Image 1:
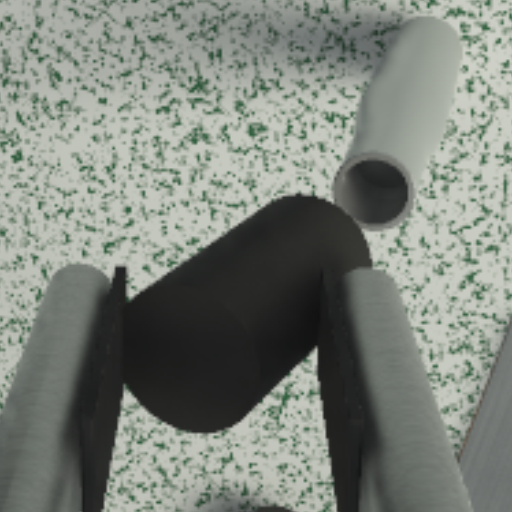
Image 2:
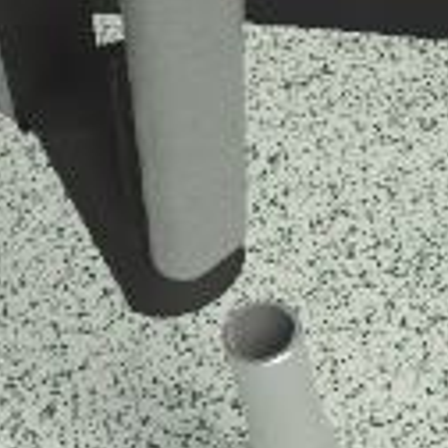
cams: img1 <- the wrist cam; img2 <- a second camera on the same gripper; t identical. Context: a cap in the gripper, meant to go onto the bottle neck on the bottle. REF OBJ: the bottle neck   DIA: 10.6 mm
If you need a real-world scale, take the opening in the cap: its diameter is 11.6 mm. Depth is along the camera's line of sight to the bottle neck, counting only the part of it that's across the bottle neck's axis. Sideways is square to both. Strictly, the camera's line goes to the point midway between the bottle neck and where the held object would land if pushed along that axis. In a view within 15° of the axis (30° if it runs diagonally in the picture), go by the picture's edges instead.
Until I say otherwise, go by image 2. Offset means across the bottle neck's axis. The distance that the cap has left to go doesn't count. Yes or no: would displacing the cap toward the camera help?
Yes
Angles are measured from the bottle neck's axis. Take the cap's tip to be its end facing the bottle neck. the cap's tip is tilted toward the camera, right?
yes
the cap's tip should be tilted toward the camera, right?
no
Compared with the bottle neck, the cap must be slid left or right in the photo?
Right
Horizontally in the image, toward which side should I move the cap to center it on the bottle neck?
The right.
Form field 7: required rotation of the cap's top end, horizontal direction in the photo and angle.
Right, 7°
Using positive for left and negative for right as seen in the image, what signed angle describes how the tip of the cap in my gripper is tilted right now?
-7°
